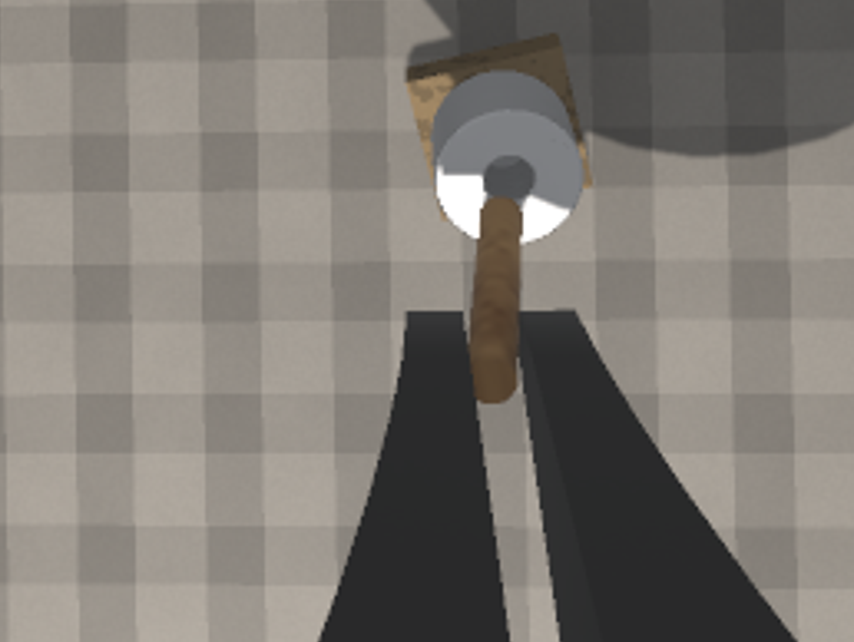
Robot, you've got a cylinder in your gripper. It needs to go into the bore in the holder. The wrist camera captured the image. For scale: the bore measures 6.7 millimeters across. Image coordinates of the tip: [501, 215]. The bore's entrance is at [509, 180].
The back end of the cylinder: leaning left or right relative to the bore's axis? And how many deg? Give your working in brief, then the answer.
Tip at [501, 215]
30 mm back along its center line: [493, 346]
If it were straight, that would be at [523, 348]
The difference has a component of 29.9 px left
At about 9.15 px/mm, that's 29.9 / 9.15 = 3.3 mm
Its back end leans asin(3.3 / 30) = 6° that way, so its tip points right
Answer: Left, 6 degrees
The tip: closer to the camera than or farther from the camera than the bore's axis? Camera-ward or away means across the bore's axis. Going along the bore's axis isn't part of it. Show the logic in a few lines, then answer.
Tip at [501, 215], bore at [509, 180]
Gap along the axis ≈ 1.7 mm
Pushed straight in, it lands at [500, 209]
Its miss has a component of 27.1 px farther from the camera
Scale that way ≈ 6.84 px/mm
Offset = 27.1 / 6.84 = 4.0 mm
Answer: Farther
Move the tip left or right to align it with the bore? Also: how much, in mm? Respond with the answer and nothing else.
Right, 1.9 mm
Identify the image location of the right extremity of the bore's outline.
[534, 175]
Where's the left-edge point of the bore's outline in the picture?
[484, 184]
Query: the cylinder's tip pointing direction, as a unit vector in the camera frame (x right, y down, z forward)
[0.09, -0.30, 0.95]
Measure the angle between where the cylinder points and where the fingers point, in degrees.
7 degrees
